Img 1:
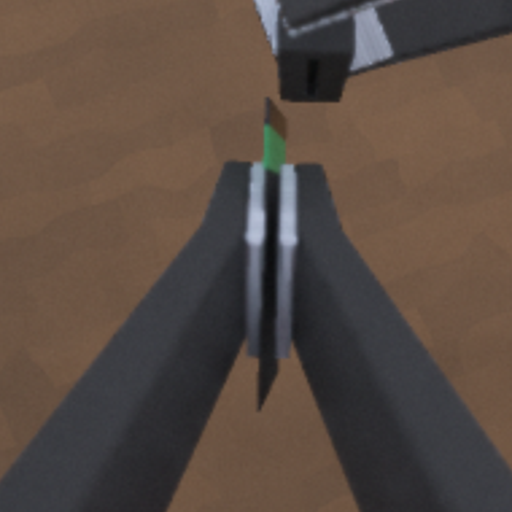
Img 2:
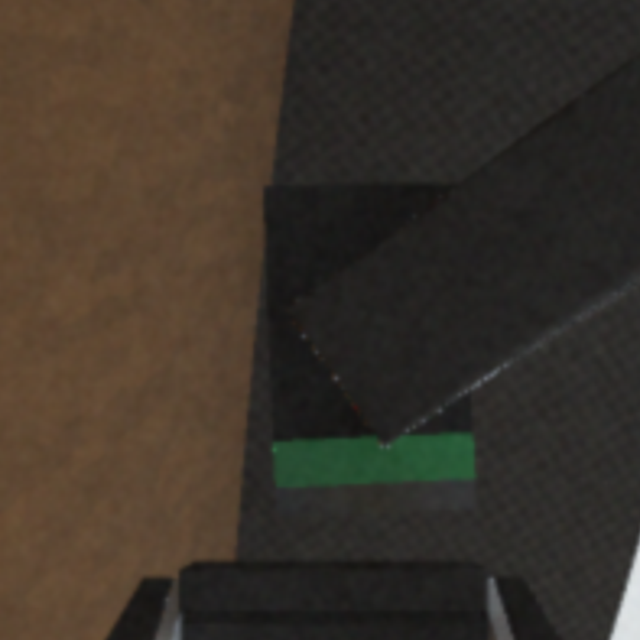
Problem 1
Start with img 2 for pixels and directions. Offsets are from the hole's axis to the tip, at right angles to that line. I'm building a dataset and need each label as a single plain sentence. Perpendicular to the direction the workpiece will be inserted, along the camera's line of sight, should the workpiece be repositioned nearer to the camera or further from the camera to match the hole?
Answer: It should be repositioned nearer to the camera.
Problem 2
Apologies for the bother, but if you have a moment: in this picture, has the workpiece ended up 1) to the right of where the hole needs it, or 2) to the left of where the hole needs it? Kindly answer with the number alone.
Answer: 1
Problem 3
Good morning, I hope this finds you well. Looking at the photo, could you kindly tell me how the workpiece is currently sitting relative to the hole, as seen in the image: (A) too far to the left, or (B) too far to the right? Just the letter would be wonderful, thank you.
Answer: B
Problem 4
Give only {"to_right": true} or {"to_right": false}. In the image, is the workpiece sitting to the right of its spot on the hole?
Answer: {"to_right": true}
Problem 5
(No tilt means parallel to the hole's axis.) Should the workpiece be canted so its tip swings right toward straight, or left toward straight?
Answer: Left
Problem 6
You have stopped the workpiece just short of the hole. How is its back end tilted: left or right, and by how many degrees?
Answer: Left, 3°
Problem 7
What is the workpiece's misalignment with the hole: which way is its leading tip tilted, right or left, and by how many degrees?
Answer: Right, 3 degrees
